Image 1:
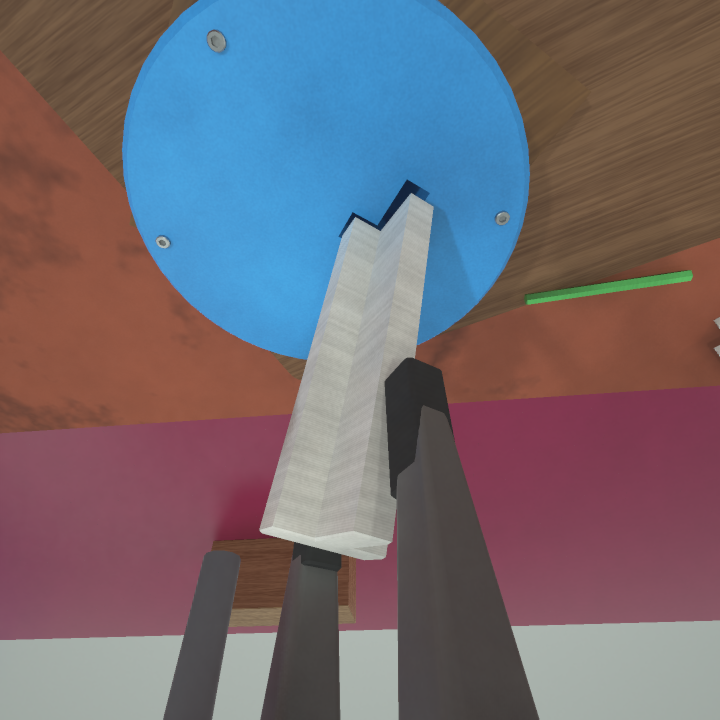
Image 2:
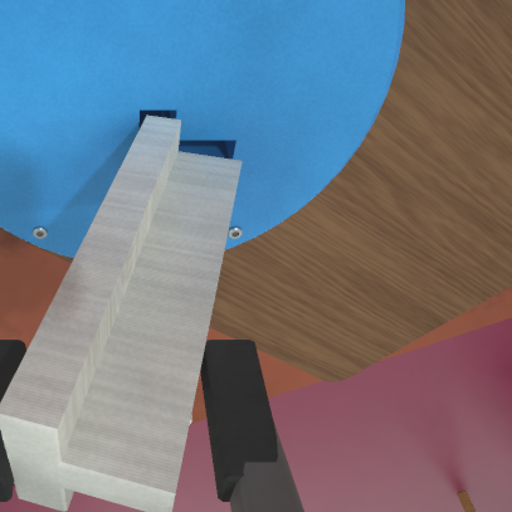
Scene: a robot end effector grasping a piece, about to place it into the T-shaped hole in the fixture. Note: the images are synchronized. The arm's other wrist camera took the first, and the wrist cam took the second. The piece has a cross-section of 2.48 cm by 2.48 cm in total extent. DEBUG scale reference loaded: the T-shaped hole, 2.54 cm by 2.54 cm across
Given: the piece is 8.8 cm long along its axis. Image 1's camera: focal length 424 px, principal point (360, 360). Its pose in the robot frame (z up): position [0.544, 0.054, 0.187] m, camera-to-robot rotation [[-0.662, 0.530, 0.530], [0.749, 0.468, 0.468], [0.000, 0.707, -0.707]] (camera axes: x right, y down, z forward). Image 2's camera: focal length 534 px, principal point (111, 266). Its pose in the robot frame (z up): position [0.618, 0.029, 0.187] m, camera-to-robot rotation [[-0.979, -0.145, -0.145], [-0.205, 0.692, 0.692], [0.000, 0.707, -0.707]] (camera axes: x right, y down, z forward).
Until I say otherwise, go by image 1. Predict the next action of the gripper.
Tilt the piece's back end 12 deg to the right and 11 deg toward the viewer, pivoting on its leading end. Move the piece 0.8 mm to the left and 0.6 mm away from the viewer. Then push it straight in.
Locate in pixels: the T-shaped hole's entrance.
(394, 222)
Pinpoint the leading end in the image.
(398, 227)
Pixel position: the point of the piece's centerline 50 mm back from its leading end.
(371, 371)
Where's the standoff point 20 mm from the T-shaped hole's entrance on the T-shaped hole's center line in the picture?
(398, 257)
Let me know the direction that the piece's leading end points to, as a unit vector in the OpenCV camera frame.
[0.17, -0.83, 0.52]
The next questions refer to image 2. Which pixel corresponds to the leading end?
(191, 165)
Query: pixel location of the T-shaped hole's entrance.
(185, 153)
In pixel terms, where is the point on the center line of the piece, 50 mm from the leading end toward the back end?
(147, 299)
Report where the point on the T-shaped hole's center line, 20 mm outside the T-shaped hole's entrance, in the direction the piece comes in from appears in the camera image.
(194, 200)
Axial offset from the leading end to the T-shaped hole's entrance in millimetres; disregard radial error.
5.0 mm
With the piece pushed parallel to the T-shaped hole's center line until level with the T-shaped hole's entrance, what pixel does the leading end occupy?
(189, 154)
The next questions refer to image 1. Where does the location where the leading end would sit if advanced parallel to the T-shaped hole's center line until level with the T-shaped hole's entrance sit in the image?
(396, 219)
